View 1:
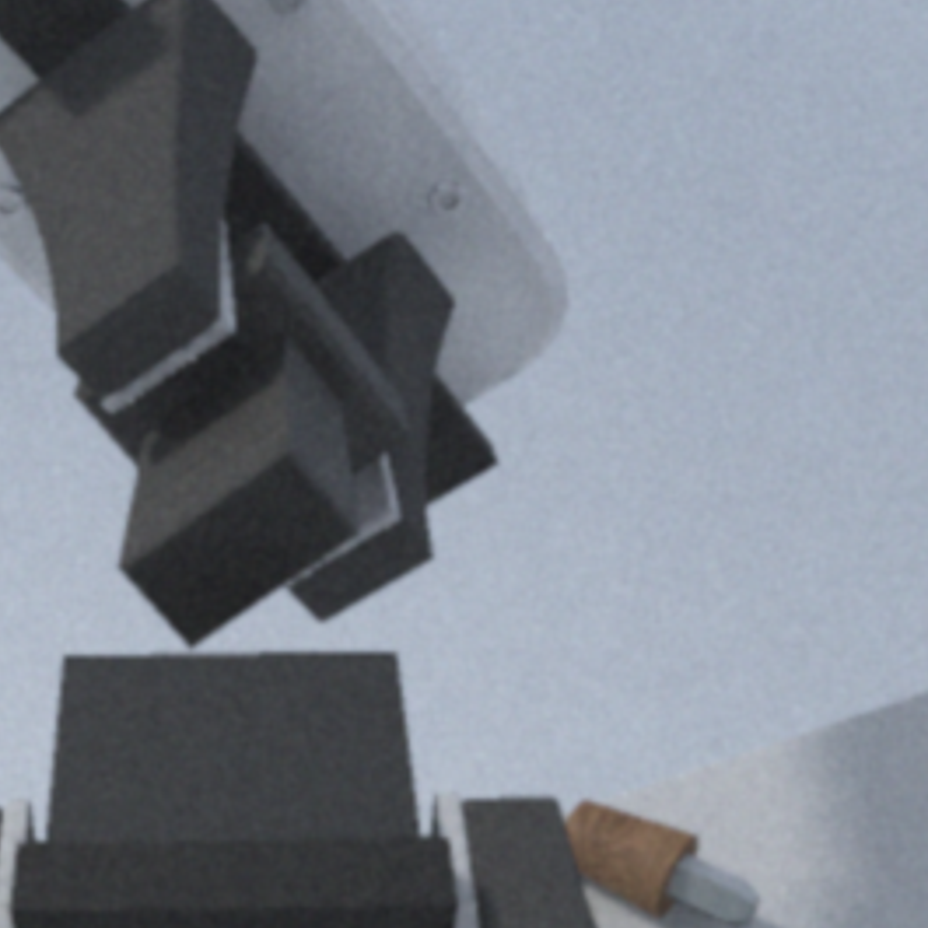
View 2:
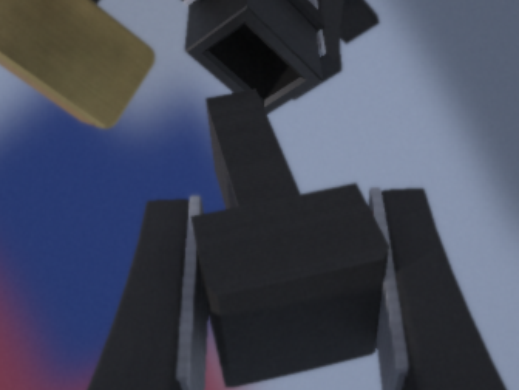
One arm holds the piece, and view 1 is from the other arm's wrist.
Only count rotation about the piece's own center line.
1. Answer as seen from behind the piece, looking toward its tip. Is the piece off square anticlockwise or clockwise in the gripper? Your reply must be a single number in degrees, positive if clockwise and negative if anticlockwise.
0

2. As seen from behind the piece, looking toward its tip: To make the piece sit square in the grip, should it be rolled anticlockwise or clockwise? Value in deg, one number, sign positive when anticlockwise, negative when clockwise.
0

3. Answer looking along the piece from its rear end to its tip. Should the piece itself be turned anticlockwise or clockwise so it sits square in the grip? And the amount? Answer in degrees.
0 degrees
